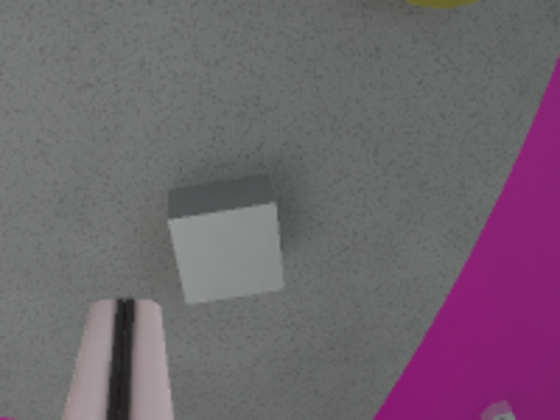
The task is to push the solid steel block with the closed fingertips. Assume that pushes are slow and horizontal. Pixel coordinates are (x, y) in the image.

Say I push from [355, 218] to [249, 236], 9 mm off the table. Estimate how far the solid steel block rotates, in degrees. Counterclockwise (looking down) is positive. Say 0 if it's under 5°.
0
